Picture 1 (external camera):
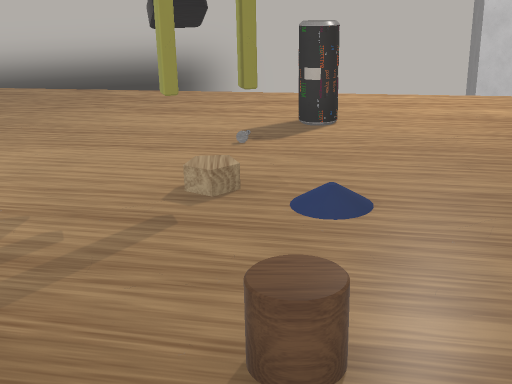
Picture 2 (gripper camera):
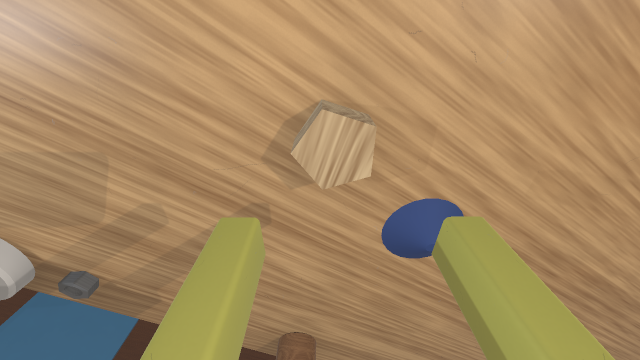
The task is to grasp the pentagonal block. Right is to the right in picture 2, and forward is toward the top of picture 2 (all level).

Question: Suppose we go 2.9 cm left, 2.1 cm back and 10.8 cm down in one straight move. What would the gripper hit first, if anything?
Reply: The pentagonal block
